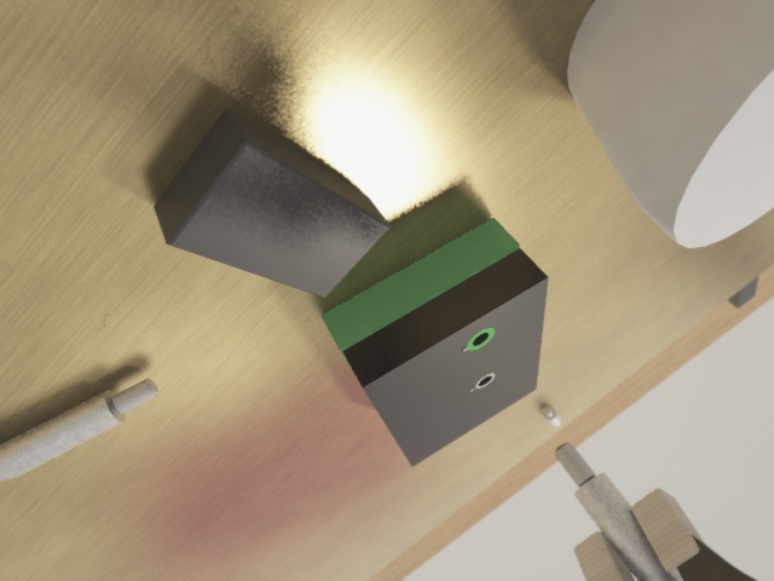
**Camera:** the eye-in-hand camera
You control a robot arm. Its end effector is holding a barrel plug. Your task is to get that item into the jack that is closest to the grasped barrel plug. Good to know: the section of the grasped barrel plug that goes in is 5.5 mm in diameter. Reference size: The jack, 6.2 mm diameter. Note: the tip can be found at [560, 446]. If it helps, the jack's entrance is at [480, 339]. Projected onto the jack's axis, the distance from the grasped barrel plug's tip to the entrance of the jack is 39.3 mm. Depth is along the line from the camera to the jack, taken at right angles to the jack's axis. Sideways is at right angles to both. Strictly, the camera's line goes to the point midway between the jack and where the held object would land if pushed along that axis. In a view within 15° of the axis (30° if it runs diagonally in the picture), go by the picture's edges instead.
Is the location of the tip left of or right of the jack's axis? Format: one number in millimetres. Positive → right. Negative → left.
-1

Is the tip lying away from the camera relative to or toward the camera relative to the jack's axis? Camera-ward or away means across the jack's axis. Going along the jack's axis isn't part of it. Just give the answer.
toward

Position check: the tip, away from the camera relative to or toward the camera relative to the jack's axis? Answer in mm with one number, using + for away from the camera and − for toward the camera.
-2

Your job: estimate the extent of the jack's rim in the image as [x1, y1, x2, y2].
[472, 332, 489, 345]

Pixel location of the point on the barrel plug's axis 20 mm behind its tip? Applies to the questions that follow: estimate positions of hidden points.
[614, 516]

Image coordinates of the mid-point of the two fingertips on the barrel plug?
[622, 524]

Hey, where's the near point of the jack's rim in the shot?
[478, 335]

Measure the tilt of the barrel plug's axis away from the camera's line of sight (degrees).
80

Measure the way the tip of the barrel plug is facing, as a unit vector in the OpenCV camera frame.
[-0.47, -0.68, 0.56]

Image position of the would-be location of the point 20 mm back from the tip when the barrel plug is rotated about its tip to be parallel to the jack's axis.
[614, 516]
